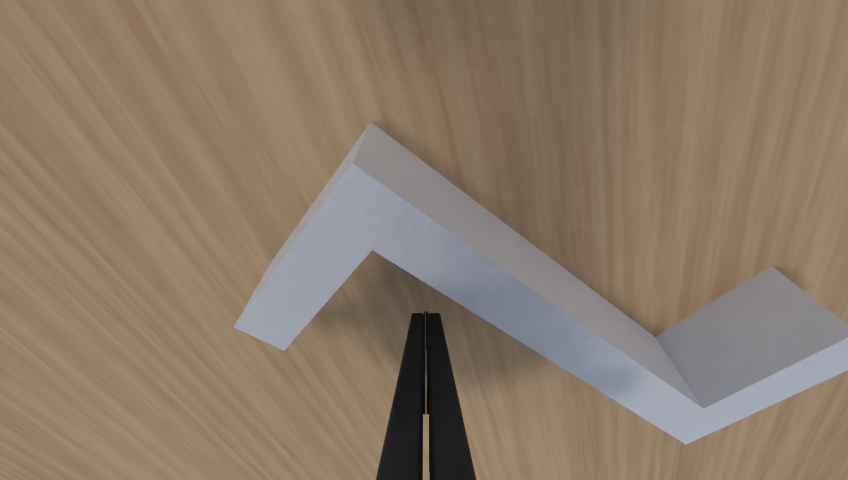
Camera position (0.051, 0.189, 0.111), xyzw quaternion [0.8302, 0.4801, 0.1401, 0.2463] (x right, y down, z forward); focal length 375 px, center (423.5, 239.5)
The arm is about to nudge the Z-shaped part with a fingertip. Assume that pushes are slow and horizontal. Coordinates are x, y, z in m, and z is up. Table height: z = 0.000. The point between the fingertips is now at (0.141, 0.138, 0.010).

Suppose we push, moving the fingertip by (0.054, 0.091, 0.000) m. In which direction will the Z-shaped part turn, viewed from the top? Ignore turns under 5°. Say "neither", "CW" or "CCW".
CCW

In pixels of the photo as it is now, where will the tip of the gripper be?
(705, 327)

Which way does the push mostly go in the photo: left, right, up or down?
right
